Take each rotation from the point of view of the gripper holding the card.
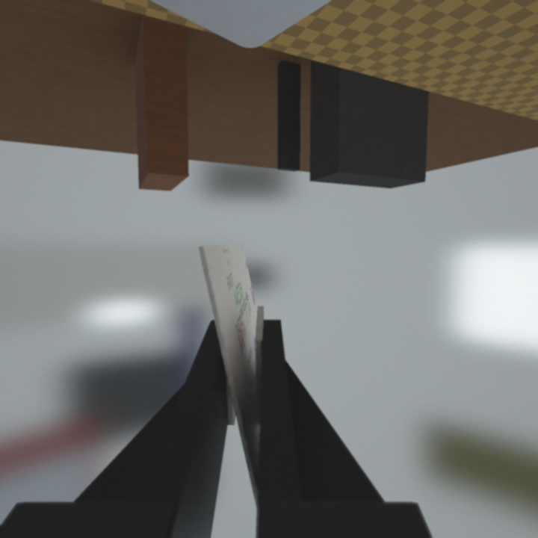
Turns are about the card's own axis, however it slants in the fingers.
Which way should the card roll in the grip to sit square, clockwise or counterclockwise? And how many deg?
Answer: 12° clockwise

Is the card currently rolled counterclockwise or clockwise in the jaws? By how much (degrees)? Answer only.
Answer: 12° counterclockwise
